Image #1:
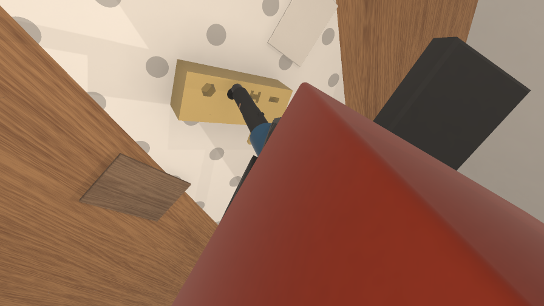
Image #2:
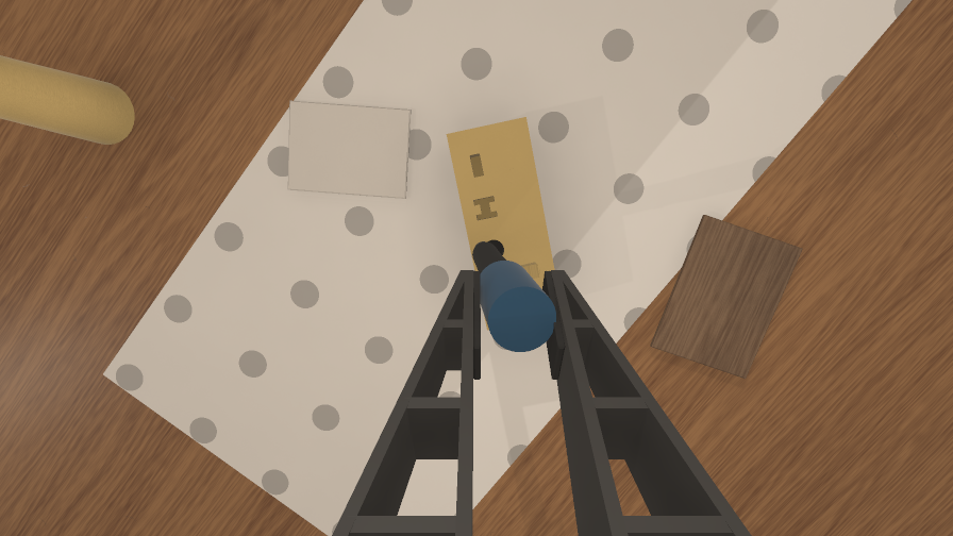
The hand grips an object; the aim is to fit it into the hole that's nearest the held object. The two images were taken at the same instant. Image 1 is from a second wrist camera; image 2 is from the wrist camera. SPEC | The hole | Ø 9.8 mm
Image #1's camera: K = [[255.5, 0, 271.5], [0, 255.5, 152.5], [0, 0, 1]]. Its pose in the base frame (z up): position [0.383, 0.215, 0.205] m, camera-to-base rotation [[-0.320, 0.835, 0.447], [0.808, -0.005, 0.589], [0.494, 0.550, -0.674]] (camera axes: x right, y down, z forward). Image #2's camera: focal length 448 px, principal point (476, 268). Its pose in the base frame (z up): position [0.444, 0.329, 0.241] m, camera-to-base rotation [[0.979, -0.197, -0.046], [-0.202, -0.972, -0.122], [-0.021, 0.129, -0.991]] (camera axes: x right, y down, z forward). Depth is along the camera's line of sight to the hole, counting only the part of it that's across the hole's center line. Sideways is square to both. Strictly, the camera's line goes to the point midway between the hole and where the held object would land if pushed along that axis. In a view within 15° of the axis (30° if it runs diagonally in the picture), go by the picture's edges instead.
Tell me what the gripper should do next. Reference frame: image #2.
Tilt the object's rear end 7° left and 6° up in the image, pivoting on its tip. Move the object 5 mm right. Then guide it straight in.
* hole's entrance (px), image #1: (232, 93)
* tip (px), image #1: (236, 88)
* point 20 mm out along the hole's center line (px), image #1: (243, 104)
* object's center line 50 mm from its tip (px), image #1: (256, 123)
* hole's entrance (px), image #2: (493, 250)
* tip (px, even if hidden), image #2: (482, 250)
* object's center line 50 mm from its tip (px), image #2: (497, 276)
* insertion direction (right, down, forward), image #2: [0.02, -0.13, 0.99]
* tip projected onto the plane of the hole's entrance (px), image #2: (482, 250)
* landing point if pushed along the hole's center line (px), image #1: (235, 87)
